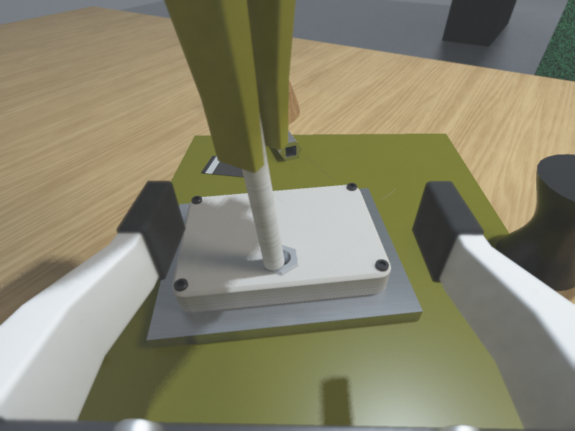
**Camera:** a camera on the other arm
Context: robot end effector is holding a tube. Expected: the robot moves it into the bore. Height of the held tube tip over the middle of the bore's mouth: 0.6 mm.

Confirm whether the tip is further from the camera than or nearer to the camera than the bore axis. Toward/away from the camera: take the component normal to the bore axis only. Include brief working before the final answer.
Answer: Tip at (274, 262), bore at (280, 257)
Gap along the axis ≈ 0.6 mm
Pushed straight in, it lands at (274, 263)
Its miss has a component of 4.8 px nearer to the camera
Scale that way ≈ 1.49 px/mm
Offset = 4.8 / 1.49 = 3.2 mm
=> Nearer

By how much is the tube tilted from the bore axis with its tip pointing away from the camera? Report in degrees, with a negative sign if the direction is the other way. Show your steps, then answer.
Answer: If it were straight, the tube would be seen about 39° from end-on
It's seen about 42° from end-on
Its tail end leans 42 - 39 = 3° further from the camera, so its tip points nearer to the camera
=> -3

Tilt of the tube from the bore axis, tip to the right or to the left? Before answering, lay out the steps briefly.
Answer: Tip at (274, 262)
50 mm back along its center line: (258, 183)
If it were straight, that would be at (266, 185)
The difference has a component of 7.7 px to the left
At about 2.4 px/mm, that's 7.7 / 2.4 = 3.2 mm
Its tail end leans asin(3.2 / 50) = 4° that way, so its tip points to the right
=> Right

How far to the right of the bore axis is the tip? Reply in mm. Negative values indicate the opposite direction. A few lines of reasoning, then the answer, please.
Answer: Tip at (274, 262), bore at (280, 257)
Gap along the axis ≈ 0.6 mm
Pushed straight in, it lands at (274, 263)
Its miss has a component of 6.7 px to the left
Scale that way ≈ 1.91 px/mm
Offset = 6.7 / 1.91 = 3.5 mm
=> -3.5

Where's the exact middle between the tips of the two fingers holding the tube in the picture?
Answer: (254, 151)

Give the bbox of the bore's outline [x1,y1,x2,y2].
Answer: [270, 249, 290, 265]

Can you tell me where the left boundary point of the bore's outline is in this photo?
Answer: (270, 258)

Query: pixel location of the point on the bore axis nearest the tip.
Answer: (280, 256)
